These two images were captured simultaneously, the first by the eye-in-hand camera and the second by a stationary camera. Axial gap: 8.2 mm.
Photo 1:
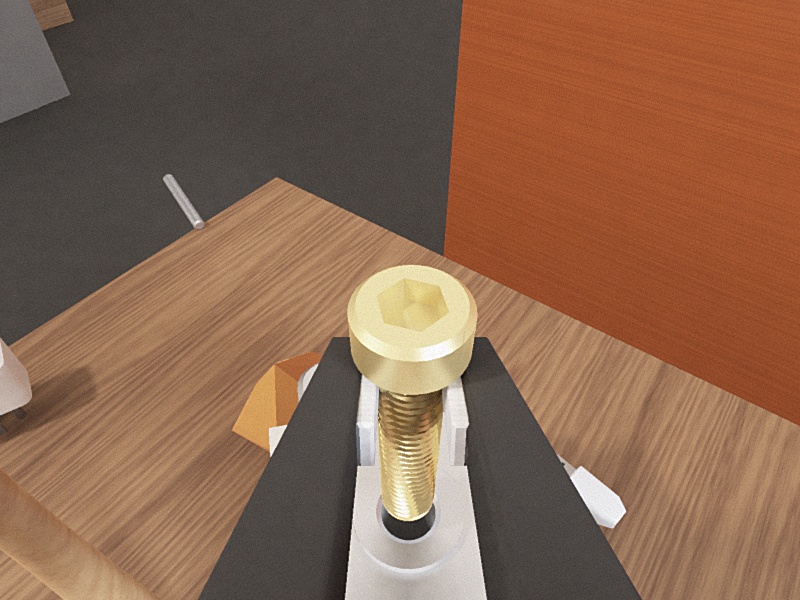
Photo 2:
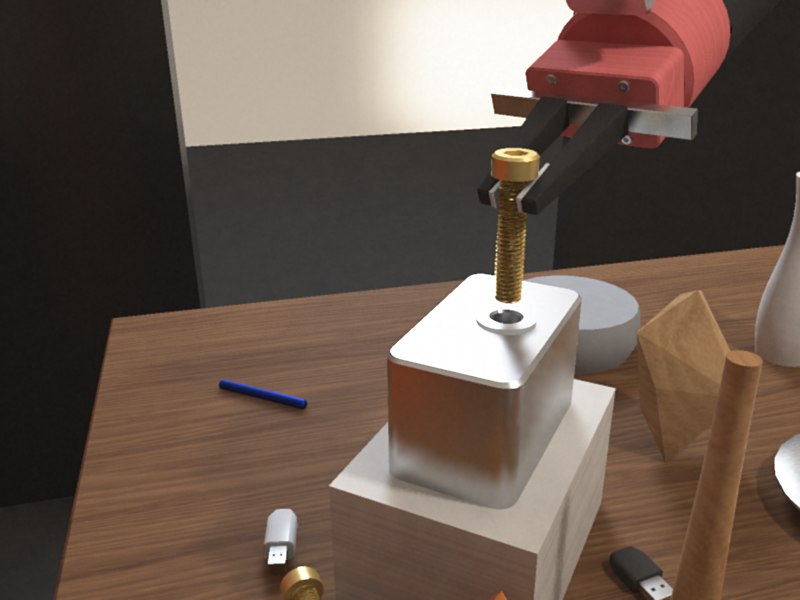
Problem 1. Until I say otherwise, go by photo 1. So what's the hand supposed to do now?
It's lined up and straight, so push it straight in.
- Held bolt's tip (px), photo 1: [407, 495]
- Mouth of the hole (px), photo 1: [408, 510]
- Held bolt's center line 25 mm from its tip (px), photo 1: [409, 438]
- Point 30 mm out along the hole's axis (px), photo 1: [410, 446]
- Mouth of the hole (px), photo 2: [506, 316]
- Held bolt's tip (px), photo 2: [507, 298]
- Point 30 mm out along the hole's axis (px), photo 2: [509, 250]
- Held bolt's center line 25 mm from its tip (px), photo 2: [510, 243]
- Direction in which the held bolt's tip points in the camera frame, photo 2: [0.01, 0.91, 0.41]
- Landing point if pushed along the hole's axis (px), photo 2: [506, 316]
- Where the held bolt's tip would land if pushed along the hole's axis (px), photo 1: [407, 510]
